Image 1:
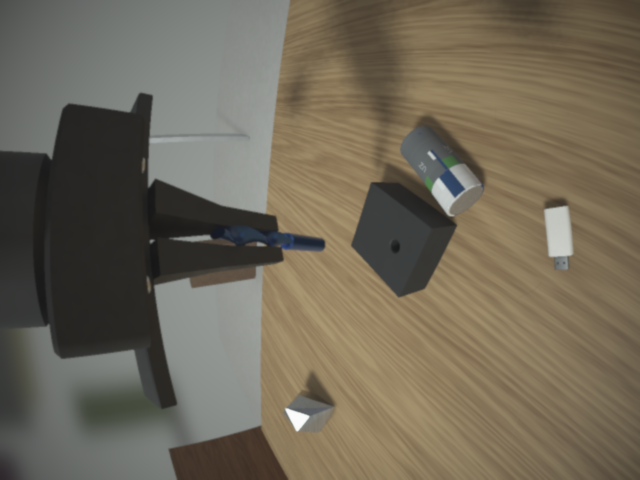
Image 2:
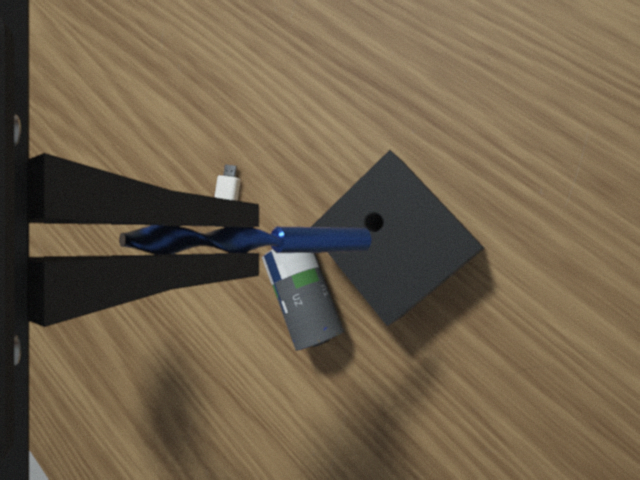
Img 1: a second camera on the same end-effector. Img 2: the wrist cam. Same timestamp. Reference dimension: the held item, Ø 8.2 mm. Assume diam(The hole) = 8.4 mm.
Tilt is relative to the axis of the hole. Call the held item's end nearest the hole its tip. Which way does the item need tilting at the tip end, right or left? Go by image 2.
Left
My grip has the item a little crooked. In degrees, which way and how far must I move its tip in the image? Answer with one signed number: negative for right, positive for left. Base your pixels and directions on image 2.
34°
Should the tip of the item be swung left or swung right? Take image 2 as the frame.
It should be swung left.
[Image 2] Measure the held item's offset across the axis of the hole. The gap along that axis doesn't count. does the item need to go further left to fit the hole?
yes
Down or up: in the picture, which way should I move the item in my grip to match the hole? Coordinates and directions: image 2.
up
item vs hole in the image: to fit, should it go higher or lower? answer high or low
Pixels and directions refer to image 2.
high
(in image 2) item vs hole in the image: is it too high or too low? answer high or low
low
